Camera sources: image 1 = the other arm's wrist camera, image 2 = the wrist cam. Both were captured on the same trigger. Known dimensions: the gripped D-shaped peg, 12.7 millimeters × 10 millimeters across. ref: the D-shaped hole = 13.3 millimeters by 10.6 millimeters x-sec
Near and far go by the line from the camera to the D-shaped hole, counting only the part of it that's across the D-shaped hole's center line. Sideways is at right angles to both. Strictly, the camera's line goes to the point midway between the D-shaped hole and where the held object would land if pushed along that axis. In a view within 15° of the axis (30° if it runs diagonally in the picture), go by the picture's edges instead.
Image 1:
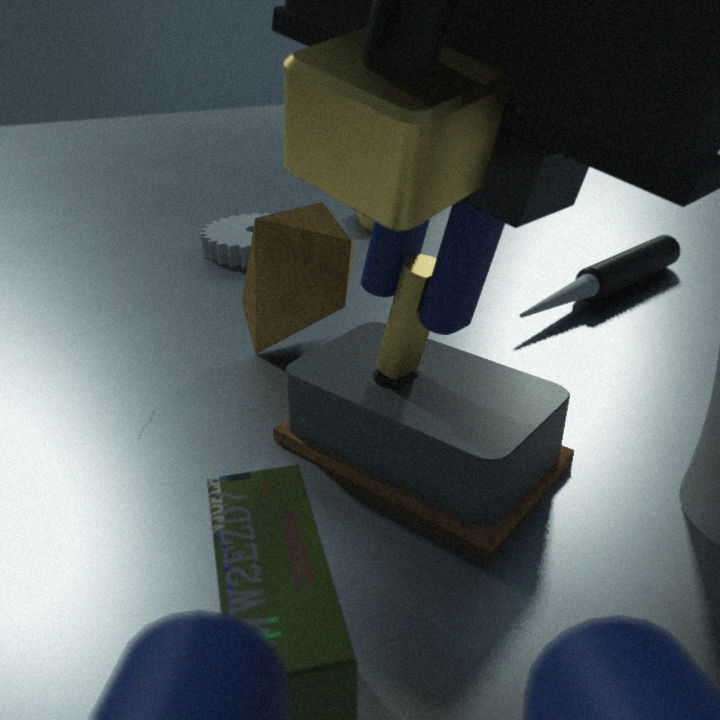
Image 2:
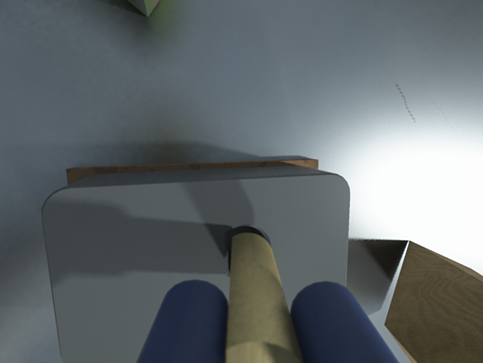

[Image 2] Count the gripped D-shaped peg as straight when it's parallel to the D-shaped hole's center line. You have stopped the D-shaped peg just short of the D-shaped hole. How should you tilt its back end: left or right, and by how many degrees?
Right, 12°

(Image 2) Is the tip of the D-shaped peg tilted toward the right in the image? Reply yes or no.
yes

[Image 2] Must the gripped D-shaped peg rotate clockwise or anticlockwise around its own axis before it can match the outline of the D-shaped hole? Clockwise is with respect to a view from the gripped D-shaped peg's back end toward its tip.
Anticlockwise

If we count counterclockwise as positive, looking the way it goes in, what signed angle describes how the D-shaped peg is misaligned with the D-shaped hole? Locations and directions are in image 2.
-2°
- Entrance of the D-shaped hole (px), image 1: [397, 376]
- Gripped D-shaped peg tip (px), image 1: [398, 367]
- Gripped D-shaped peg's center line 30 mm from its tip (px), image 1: [424, 276]
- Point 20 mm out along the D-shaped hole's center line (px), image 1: [399, 314]
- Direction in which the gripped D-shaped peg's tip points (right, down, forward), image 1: [-0.20, 0.80, 0.57]
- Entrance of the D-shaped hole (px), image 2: [243, 251]
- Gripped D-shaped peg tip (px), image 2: [246, 257]
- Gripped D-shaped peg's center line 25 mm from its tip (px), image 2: [252, 336]
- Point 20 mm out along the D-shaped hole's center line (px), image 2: [270, 296]
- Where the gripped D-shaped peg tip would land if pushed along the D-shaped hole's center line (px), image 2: [243, 252]
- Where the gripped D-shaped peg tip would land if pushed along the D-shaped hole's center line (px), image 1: [397, 376]
